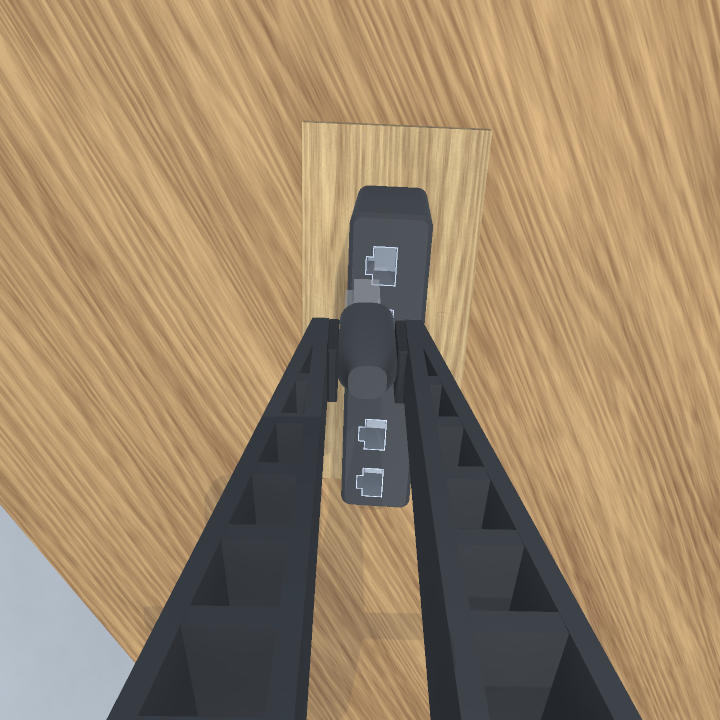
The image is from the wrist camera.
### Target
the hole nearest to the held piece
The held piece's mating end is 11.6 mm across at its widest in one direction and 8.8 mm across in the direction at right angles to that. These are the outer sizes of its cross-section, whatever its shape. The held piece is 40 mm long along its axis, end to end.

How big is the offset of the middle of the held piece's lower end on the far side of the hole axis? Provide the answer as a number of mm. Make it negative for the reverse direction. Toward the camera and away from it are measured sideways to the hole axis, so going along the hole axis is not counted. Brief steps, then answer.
Tip at x=365, y=298, hole at x=384, y=266
Gap along the axis ≈ 34.6 mm
Pushed straight in, it lands at x=371, y=262
Its miss has a component of 3.0 px toward the camera
Scale that way ≈ 3.08 px/mm
Offset = 3.0 / 3.08 = 1.0 mm
Final answer: -1.0
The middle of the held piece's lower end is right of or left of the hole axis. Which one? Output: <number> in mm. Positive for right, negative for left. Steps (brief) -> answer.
Tip at x=365, y=298, hole at x=384, y=266
Gap along the axis ≈ 34.6 mm
Pushed straight in, it lands at x=371, y=262
Its miss has a component of 14.0 px left
Scale that way ≈ 3.16 px/mm
Offset = 14.0 / 3.16 = 4.4 mm
Final answer: -4.4
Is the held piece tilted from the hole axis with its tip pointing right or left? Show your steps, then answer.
Tip at x=365, y=298
30 mm back along its center line: x=367, y=357
If it were straight, that would be at x=359, y=342
The difference has a component of 8.6 px right
At about 4.36 px/mm, that's 8.6 / 4.36 = 2.0 mm
Its tail end leans asin(2.0 / 30) = 4° that way, so its tip points left
Final answer: left
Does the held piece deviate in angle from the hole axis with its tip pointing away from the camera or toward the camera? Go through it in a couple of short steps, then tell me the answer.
Tip at x=365, y=298
30 mm back along its center line: x=367, y=357
If it were straight, that would be at x=359, y=342
The difference has a component of 15.2 px away from the camera
At about 3.99 px/mm, that's 15.2 / 3.99 = 3.8 mm
Its tail end leans asin(3.8 / 30) = 7° that way, so its tip points toward the camera
Final answer: toward
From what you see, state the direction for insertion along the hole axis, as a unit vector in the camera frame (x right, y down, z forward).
[0.06, -0.44, 0.90]
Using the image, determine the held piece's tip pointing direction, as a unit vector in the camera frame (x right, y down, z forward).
[0.00, -0.55, 0.83]
